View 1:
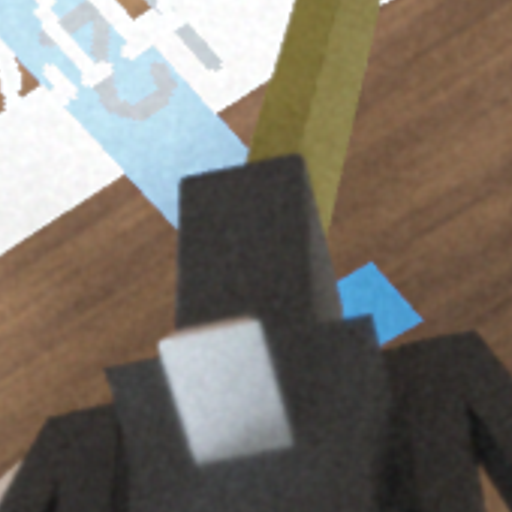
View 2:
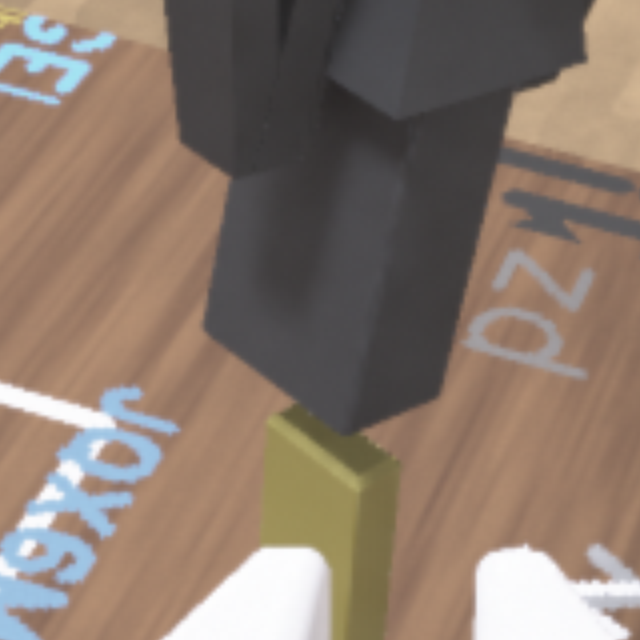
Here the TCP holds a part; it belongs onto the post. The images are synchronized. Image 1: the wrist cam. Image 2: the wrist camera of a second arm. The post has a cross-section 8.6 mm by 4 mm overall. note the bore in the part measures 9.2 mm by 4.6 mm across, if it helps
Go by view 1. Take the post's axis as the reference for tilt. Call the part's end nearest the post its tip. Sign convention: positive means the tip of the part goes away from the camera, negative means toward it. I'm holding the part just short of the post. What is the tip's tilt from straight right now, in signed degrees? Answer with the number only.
4.5
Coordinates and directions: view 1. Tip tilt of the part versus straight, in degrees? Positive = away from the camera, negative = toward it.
+4.5°
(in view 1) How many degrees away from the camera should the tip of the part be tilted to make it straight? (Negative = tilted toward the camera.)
-4.5°
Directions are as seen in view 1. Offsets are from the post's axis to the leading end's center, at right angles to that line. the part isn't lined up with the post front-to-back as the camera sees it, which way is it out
forward, toward the camera
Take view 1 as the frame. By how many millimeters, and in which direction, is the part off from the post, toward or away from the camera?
1 mm toward the camera
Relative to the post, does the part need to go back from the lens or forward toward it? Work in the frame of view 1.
Back from the lens, 1 mm.
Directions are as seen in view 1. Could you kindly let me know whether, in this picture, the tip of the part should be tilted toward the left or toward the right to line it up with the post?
The tip should be tilted toward the right.
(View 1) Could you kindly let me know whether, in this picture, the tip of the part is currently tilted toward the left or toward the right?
The tip is tilted toward the left.
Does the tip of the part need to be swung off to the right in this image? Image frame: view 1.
Yes.
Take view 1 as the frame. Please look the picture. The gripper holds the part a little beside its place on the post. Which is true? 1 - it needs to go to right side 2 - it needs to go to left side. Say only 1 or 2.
1
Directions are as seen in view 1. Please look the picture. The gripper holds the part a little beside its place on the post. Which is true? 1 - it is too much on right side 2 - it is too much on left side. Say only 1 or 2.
2
